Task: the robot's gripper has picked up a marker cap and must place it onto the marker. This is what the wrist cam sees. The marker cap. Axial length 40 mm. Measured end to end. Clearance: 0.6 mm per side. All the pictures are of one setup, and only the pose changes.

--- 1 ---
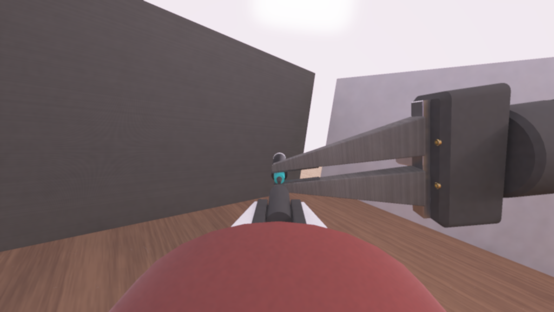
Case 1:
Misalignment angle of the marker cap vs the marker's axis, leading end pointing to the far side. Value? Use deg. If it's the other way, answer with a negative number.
0
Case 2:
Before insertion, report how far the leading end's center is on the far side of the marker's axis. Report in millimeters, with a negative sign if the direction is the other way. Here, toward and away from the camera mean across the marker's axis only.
1.6
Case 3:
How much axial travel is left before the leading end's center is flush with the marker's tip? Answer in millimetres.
Hard to tell at this size: about 6 to 23 mm. A closer look would help.

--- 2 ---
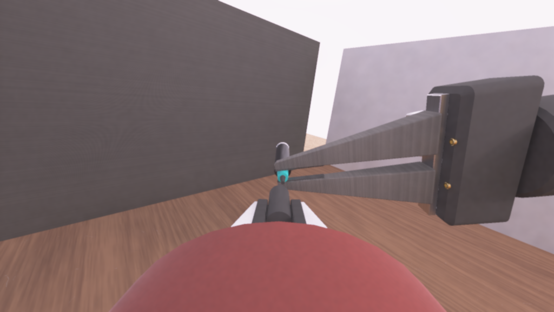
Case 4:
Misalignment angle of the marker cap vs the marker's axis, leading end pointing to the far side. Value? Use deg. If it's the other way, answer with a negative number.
8
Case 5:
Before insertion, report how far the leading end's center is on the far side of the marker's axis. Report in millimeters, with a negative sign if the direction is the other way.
0.3
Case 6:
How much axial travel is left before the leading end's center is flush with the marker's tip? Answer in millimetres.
17.2 mm

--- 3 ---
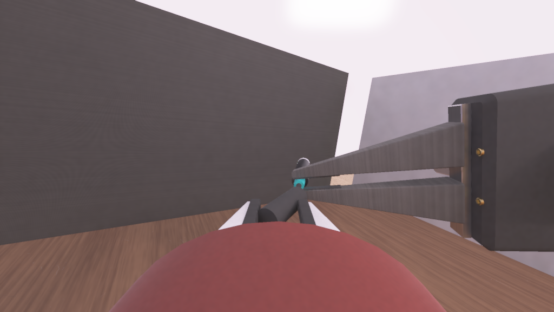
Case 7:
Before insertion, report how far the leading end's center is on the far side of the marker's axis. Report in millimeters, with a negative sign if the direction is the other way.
-4.1
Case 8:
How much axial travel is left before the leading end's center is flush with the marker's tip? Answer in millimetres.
23.1 mm

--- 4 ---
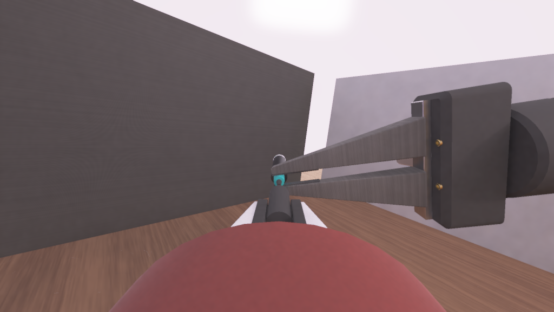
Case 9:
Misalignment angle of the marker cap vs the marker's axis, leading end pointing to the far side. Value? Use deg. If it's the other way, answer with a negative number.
0
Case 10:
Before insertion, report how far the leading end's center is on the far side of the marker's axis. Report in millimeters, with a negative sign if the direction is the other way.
-0.2
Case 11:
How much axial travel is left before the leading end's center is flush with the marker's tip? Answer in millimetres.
18.8 mm

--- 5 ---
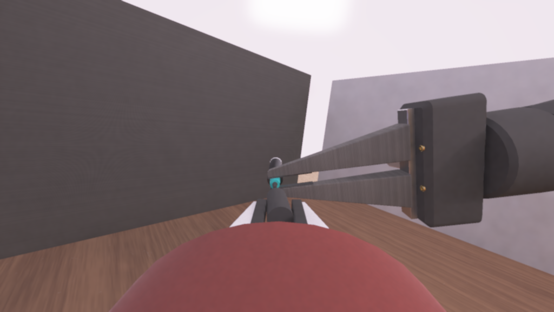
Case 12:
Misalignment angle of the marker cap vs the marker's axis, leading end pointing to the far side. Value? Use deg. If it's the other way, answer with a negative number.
6
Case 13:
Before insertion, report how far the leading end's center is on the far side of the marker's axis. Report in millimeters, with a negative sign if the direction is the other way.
-3.9
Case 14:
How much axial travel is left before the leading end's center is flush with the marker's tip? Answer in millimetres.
28.6 mm
